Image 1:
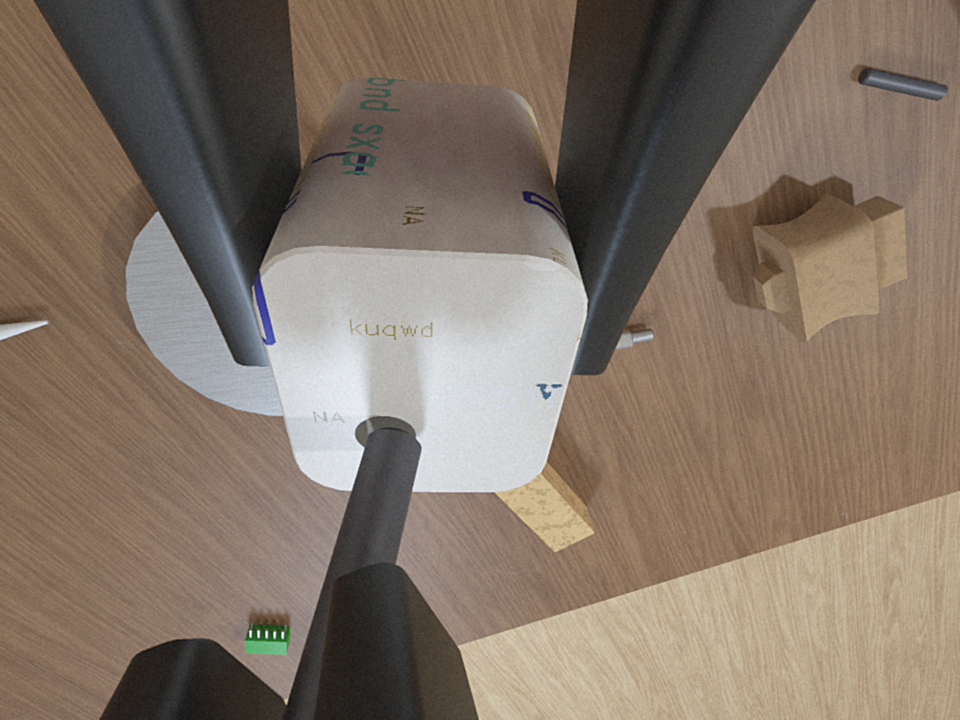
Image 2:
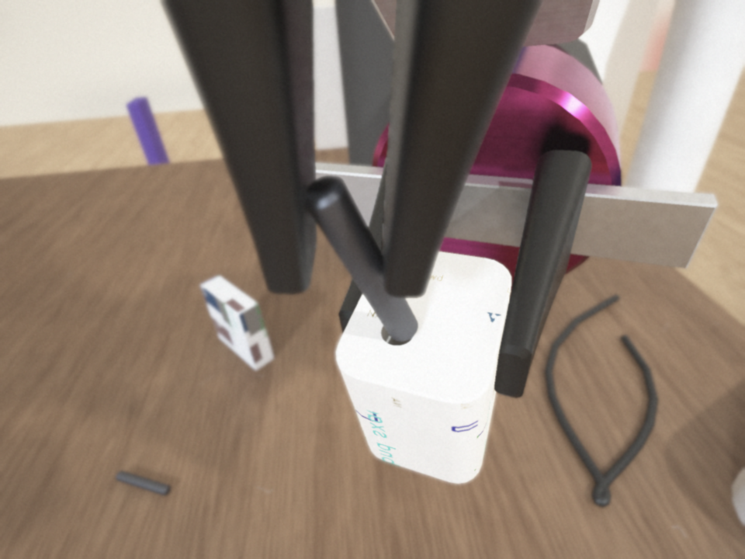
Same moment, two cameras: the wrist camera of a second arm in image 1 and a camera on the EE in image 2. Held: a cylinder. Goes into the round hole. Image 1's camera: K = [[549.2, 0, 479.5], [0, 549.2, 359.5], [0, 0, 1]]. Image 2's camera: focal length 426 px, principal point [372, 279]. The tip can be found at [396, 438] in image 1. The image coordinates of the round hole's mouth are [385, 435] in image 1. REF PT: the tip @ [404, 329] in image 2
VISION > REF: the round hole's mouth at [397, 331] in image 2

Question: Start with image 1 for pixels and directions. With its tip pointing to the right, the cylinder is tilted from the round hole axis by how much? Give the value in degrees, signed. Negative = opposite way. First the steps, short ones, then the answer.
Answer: Tip at [396, 438]
10 mm back along its center line: [370, 535]
If it were straight, that would be at [388, 529]
The difference has a component of 17.3 px to the left
At about 11.36 px/mm, that's 17.3 / 11.36 = 1.5 mm
Its rear end leans asin(1.5 / 10) = 9° that way, so its tip points to the right
=> +9
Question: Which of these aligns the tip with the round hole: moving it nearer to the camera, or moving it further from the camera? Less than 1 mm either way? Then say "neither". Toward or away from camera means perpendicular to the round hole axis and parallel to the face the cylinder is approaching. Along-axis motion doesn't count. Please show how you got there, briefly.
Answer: Image 1: tip at [396, 438], round hole at [385, 435]
Image 2: tip at [404, 329], round hole at [397, 331]
Let g be the gap along the axis, d the offset away from image 1's camera, and s the offset to the right in image 1
s ≈ 1.1 mm
In image 1 it looks 0.2 mm out along the axis: 0.79 g + 0.61 d - 0.01 s = 0.2
In image 2 it looks 0.2 mm out along the axis: 0.59 g - 0.69 d - 0.42 s = 0.2
Solving: g = 0.6 mm, d = -0.4 mm
=> neither
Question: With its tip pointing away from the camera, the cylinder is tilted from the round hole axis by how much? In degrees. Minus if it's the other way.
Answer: -10
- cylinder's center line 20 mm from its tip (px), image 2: [364, 261]
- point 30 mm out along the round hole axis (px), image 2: [374, 195]
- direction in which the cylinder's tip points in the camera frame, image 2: [0.35, 0.58, 0.74]
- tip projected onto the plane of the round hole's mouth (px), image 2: [404, 331]
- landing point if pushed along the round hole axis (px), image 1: [396, 433]
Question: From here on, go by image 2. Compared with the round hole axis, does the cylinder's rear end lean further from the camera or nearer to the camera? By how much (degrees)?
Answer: 4° nearer
